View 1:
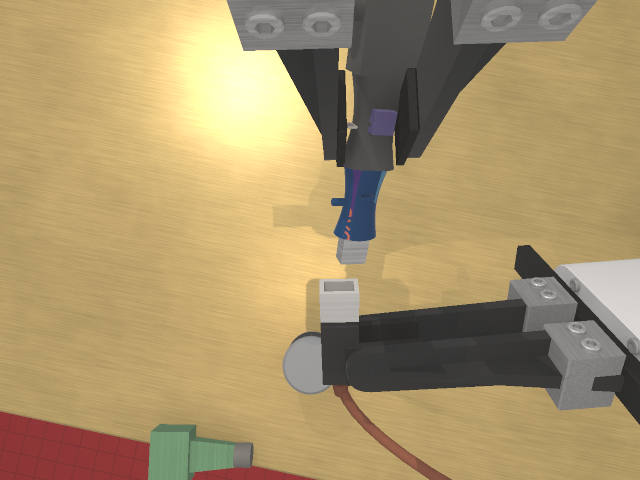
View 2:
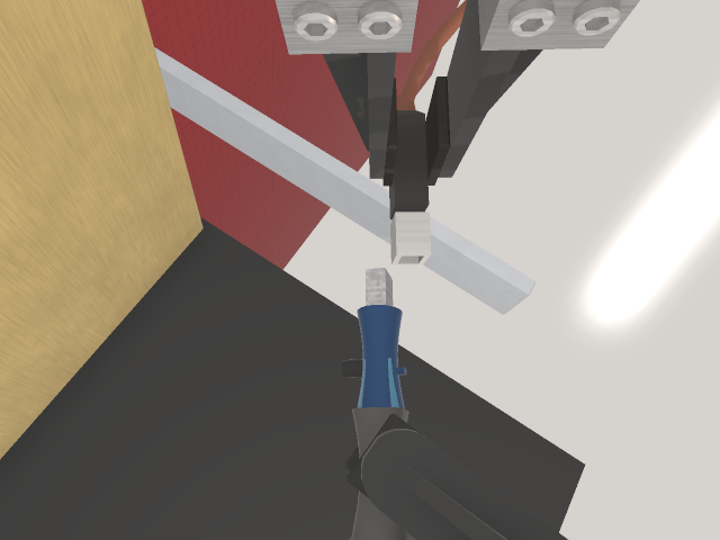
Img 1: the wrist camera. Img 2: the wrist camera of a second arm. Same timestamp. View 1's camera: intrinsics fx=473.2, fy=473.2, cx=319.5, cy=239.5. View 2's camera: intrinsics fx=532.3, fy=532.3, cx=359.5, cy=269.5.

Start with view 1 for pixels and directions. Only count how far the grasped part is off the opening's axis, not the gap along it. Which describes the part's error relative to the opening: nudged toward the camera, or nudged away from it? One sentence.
It's nudged away from the camera.
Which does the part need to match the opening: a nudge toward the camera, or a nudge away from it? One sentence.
It needs a nudge toward the camera.
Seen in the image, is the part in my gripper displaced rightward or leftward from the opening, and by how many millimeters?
Rightward, 3.7 mm
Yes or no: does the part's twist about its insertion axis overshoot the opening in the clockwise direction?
No
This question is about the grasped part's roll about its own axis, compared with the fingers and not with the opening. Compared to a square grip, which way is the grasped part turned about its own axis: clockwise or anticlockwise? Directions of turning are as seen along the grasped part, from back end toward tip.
Anticlockwise
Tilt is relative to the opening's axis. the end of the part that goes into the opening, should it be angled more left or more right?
right
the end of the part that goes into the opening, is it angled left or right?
left
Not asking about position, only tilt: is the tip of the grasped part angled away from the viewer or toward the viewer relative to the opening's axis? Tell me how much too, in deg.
Toward, 1°
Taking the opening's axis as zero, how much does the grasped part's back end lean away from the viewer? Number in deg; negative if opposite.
+1
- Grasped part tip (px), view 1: [350, 260]
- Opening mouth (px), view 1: [339, 286]
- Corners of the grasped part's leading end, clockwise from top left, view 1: [336, 257], [359, 256], [364, 263], [340, 264]
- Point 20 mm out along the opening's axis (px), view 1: [338, 228]
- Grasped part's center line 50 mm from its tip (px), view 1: [376, 103]
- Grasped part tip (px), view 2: [379, 273]
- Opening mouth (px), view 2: [410, 260]
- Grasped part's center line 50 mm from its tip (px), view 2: [382, 495]
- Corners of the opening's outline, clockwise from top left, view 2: [401, 256], [424, 255], [418, 263], [397, 263]
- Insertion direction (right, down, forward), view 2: [-0.02, -0.98, 0.20]
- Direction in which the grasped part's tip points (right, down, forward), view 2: [0.00, -0.94, 0.34]
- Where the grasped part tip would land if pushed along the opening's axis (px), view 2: [378, 256]
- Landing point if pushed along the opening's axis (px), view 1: [350, 271]
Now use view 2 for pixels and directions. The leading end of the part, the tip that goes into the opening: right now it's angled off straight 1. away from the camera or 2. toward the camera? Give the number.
1
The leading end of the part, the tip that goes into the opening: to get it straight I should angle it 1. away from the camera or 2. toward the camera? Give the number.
2
